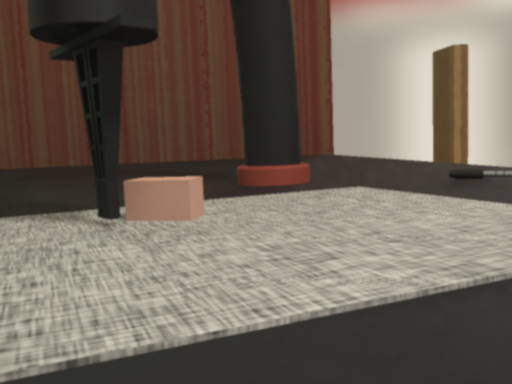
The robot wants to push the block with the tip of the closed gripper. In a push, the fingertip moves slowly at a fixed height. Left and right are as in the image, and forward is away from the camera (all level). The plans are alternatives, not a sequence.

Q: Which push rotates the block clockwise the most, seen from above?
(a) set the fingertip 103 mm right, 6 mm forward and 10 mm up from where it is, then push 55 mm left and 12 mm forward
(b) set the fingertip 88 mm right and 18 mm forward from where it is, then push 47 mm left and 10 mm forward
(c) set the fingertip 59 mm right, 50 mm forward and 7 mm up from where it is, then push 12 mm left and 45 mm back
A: (c)

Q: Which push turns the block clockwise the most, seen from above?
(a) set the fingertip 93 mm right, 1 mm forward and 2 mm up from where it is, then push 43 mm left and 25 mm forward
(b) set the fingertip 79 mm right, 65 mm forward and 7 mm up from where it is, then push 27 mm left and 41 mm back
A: (b)

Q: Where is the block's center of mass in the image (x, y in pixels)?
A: (164, 198)

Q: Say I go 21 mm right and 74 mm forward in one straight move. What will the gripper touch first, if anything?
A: The block

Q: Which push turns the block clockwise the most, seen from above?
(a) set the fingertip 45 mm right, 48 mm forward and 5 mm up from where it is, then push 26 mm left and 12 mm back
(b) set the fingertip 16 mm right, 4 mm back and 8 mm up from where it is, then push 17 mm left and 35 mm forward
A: (b)
